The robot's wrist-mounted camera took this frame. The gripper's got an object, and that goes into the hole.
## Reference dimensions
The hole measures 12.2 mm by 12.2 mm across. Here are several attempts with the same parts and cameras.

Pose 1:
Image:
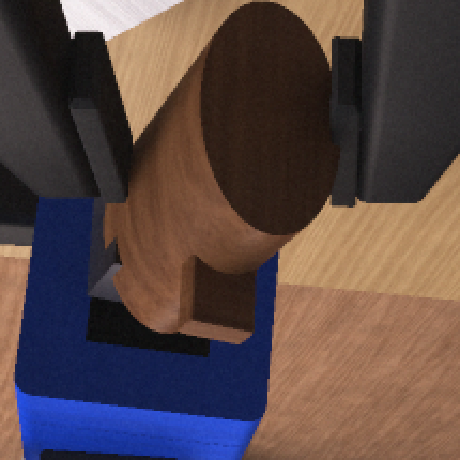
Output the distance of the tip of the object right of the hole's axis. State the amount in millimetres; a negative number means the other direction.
-2
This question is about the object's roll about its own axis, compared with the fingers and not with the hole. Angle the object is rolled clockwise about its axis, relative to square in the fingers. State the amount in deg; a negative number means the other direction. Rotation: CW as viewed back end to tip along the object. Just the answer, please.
0.6
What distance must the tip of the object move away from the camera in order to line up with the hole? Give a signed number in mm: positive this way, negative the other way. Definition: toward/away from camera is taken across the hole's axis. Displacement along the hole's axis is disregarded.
0
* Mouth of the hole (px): (153, 292)

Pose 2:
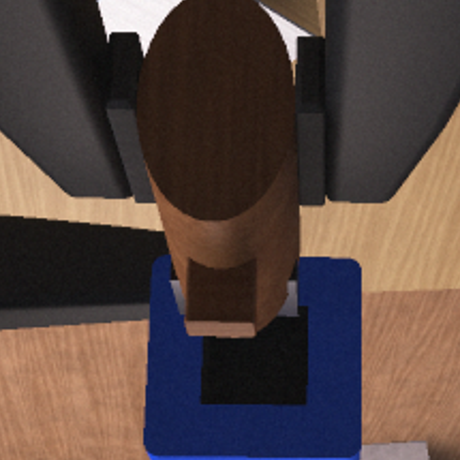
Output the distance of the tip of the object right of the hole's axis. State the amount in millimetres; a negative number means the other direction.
0
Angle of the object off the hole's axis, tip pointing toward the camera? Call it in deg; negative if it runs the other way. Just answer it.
0.0
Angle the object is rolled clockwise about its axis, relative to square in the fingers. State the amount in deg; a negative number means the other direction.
0.0
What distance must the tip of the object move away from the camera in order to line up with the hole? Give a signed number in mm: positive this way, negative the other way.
0
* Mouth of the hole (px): (255, 354)

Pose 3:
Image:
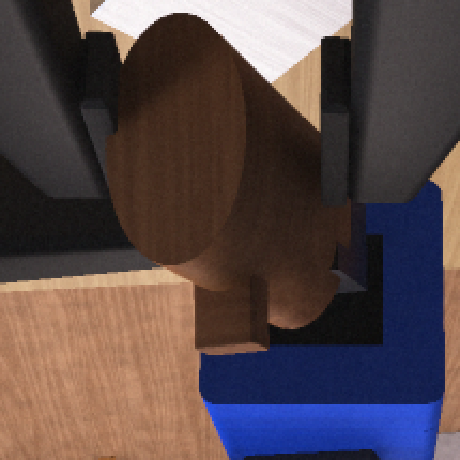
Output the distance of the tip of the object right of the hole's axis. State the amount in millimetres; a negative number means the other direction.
0
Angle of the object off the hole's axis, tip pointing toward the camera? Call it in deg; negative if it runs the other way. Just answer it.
-6.9
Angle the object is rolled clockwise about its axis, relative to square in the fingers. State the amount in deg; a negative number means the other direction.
-1.9
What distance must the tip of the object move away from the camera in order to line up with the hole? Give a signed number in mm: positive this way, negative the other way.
-2
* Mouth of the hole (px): (323, 289)

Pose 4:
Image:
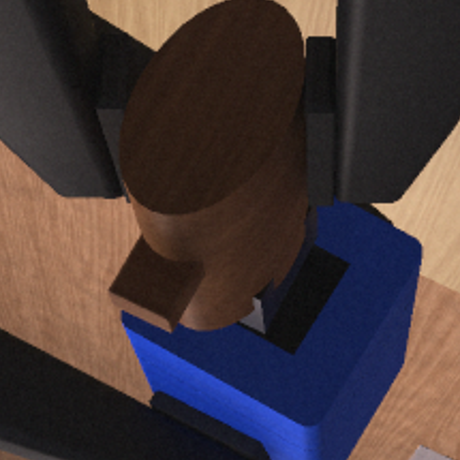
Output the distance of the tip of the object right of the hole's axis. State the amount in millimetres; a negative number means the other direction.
-3
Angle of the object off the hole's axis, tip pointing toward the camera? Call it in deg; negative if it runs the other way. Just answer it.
0.0
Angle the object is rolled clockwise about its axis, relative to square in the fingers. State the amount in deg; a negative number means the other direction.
25.9
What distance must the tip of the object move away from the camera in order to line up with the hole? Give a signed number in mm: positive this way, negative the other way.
3
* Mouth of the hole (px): (273, 282)

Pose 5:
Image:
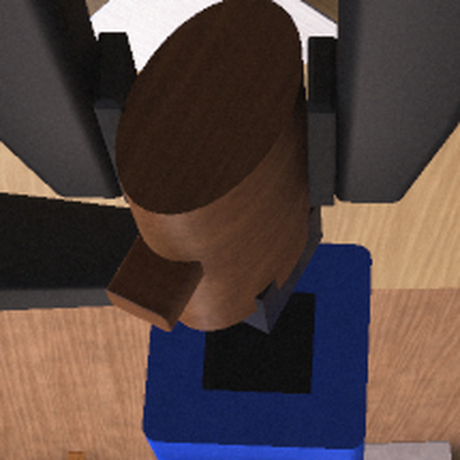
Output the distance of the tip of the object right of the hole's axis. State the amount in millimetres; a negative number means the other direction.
0
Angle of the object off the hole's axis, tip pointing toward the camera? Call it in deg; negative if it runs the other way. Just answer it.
0.0
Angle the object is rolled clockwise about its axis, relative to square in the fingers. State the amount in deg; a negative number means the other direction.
26.7
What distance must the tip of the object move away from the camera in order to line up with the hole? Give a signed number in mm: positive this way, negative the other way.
0
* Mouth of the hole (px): (259, 340)

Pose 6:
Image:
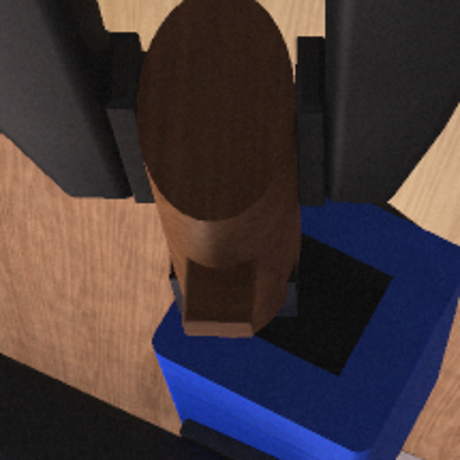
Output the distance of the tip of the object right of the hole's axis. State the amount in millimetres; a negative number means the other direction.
-7
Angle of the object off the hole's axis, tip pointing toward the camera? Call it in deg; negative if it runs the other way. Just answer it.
0.0
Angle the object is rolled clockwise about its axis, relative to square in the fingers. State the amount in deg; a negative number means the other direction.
0.8
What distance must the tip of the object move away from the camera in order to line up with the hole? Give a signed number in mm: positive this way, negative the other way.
-2
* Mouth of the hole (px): (312, 300)
